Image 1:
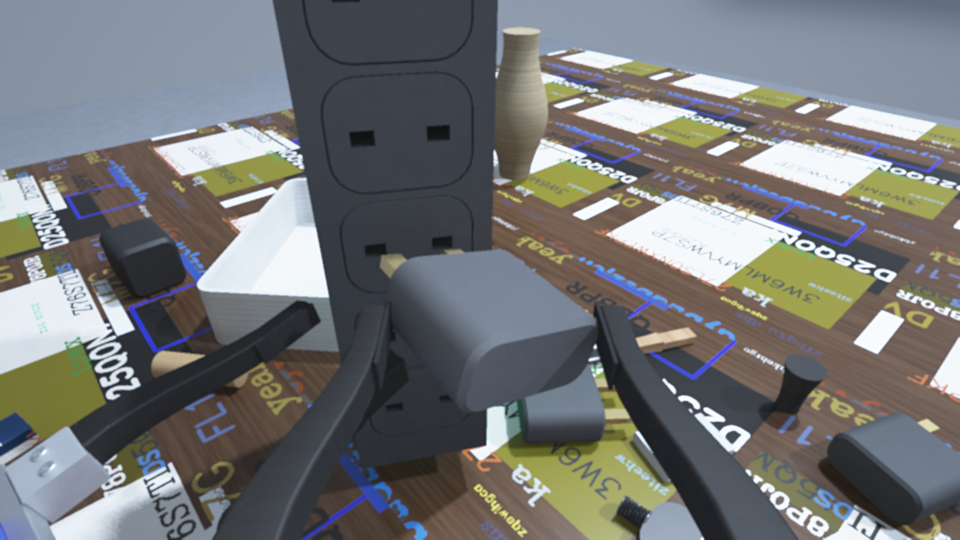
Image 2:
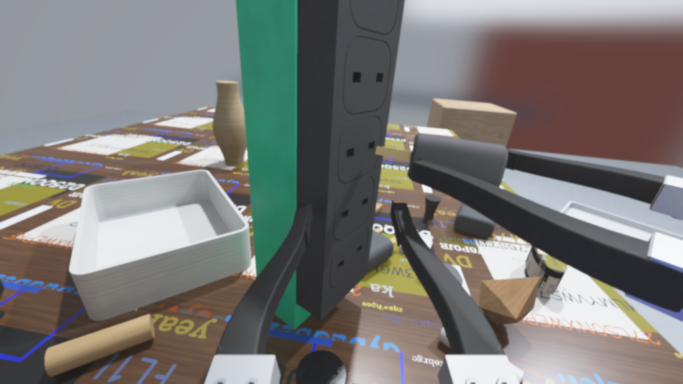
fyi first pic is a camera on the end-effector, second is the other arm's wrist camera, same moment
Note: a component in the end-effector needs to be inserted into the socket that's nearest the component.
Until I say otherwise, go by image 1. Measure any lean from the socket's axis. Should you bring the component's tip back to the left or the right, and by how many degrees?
The right, 20°
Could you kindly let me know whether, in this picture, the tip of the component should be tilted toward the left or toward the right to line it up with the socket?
The tip should be tilted toward the right.
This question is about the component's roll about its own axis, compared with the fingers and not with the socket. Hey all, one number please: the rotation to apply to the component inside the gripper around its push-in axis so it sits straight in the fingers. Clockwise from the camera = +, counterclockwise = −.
-15°
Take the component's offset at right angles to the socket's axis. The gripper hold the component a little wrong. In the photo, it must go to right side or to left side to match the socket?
Left side
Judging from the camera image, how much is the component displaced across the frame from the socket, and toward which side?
2.7 mm toward the right
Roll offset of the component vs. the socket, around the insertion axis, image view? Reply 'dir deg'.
cw 14
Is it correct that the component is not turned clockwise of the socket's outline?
No
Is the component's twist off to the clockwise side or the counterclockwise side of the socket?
clockwise
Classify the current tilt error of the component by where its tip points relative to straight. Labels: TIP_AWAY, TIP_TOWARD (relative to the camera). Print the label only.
TIP_TOWARD
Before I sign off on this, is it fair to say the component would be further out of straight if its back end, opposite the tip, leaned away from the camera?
Yes
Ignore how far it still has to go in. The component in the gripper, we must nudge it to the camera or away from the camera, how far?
Away from the camera, 0.9 mm.
